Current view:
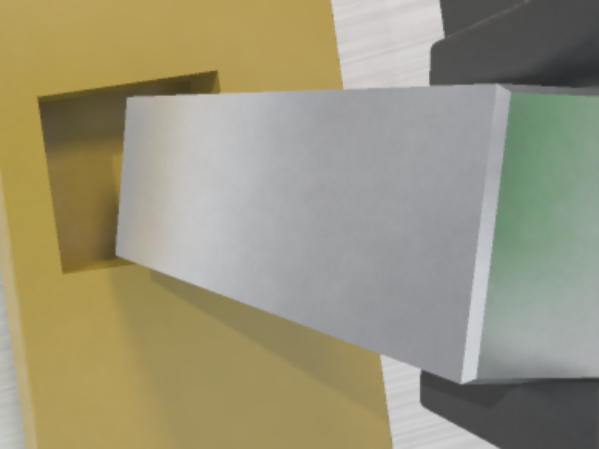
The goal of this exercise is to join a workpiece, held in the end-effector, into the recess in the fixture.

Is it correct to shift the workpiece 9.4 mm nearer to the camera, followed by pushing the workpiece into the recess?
No. Tilt the workpiece's rear end 5.9° toward the top of the picture and 10.4° nearer to the camera, pivoting on its leading end. Roll it 10.2° anticlockwise, as seen from its rear end. Then make that move, and guide it straight in.

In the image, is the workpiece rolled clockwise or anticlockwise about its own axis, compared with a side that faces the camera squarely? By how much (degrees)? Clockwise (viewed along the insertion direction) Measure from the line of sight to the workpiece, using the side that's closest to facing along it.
6.0° anticlockwise
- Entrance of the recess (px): (139, 172)
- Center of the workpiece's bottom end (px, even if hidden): (192, 178)
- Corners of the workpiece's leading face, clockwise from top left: (128, 101), (265, 107), (252, 252), (117, 250)
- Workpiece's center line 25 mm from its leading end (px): (267, 189)
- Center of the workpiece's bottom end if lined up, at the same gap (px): (147, 172)
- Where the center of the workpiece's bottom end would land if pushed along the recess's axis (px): (183, 179)
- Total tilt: 12.0°
